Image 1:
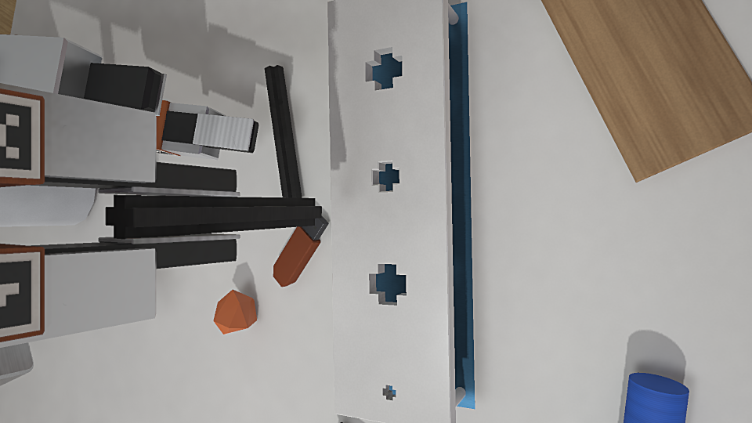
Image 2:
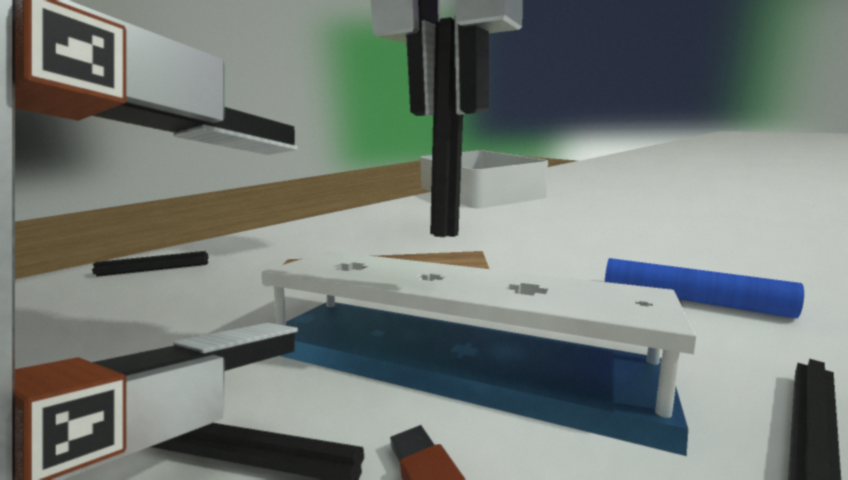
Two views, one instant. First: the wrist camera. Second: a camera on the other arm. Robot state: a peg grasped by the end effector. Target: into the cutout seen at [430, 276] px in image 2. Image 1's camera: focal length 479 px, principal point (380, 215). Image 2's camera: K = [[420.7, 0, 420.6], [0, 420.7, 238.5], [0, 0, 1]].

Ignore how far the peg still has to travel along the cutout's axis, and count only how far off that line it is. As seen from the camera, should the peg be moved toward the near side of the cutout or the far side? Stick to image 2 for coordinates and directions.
far
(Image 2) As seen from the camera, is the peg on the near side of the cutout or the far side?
near
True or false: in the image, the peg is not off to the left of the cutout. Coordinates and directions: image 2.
True
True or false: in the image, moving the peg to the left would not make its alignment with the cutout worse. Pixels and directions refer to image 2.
True
